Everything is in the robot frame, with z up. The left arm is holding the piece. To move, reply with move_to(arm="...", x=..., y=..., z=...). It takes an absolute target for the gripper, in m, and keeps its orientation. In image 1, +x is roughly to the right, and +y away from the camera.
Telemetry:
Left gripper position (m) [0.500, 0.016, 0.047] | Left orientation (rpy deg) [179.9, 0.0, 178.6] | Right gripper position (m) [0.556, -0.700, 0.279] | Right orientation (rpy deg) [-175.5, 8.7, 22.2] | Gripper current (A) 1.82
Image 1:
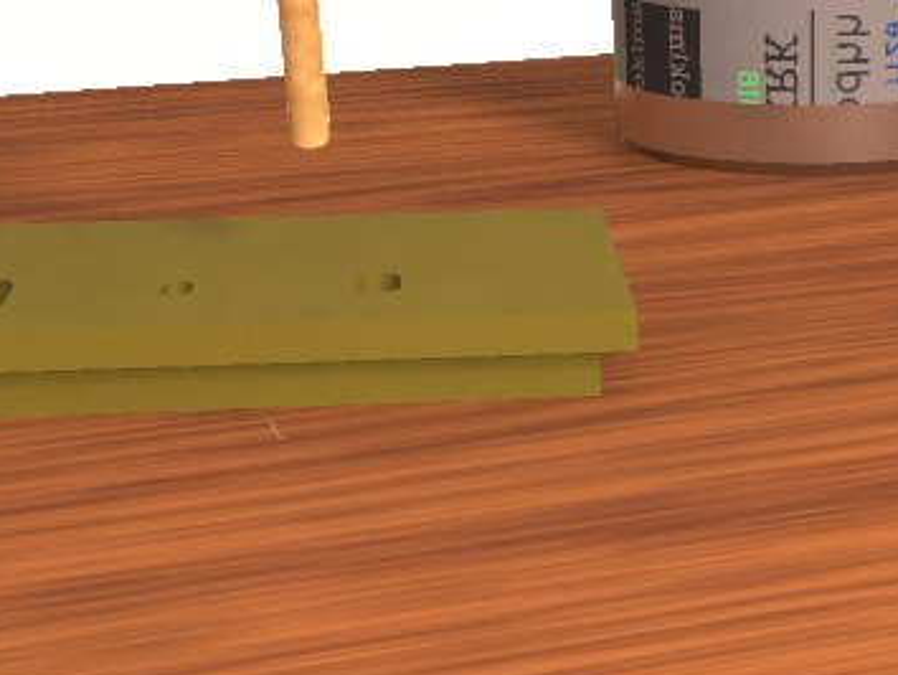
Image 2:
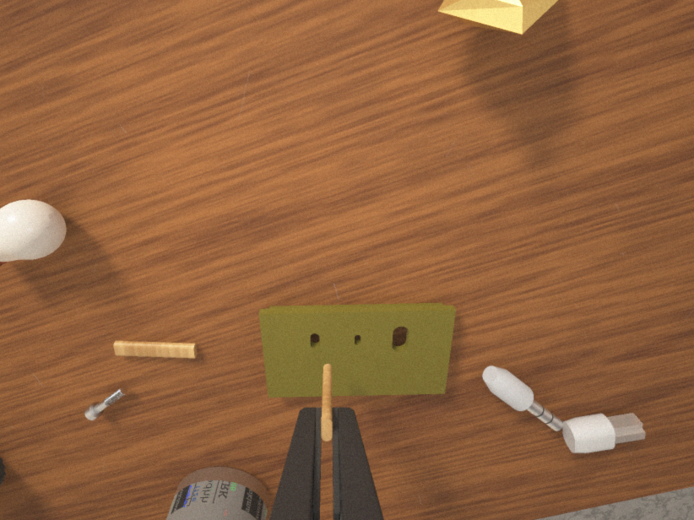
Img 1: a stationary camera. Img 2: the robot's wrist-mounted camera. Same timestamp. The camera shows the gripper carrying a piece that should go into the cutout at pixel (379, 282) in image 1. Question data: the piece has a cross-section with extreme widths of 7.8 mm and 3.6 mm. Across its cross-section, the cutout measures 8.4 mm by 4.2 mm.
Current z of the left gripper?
0.047
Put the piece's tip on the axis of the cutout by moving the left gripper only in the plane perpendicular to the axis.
move_to(arm="left", x=0.506, y=0.011, z=0.047)
